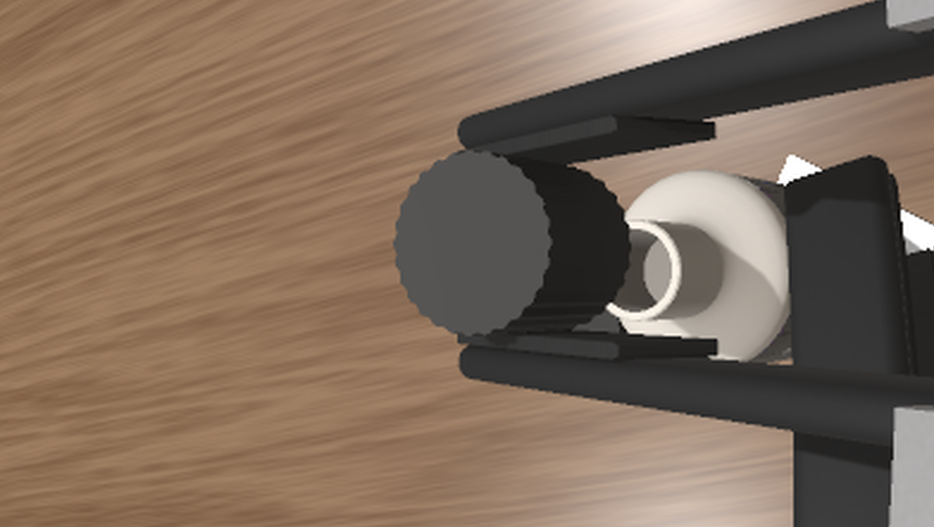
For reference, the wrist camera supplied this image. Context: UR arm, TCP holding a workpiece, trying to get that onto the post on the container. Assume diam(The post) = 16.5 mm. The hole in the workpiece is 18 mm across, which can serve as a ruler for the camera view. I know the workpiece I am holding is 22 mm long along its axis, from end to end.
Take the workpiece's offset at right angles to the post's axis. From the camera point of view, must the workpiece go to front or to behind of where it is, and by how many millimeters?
To behind, 8.1 mm

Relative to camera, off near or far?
Near

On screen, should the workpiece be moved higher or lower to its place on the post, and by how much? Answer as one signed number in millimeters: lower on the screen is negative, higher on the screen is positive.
-3.0 mm

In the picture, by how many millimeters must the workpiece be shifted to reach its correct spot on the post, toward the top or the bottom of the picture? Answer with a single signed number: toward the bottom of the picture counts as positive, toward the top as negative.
+3.0 mm

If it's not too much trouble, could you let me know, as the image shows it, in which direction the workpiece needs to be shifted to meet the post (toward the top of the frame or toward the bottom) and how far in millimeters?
Toward the bottom of the frame, 3.0 mm
